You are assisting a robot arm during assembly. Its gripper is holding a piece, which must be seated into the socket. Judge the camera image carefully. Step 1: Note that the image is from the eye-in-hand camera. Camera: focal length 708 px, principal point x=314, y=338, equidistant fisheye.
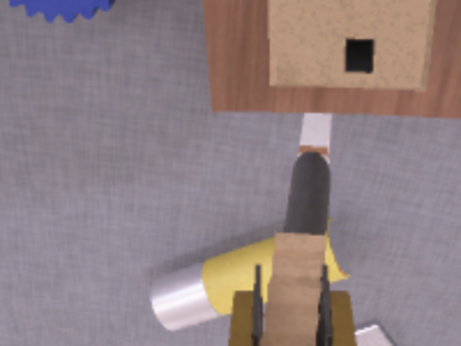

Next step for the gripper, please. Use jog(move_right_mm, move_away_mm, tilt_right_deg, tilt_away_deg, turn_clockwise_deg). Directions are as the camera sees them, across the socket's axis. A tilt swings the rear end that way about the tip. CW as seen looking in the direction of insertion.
jog(9.8, -5.7, 3, -5, -1)
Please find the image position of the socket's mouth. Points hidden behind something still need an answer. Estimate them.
x=359, y=56
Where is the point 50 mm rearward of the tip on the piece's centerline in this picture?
x=296, y=309
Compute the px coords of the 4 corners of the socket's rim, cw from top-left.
x=345, y=38, x=375, y=39, x=372, y=73, x=344, y=72
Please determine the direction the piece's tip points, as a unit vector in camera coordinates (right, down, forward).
[0.08, -0.82, 0.57]
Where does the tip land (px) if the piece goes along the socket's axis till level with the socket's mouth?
x=319, y=77
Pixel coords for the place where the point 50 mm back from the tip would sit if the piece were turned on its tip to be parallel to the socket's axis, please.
x=312, y=290
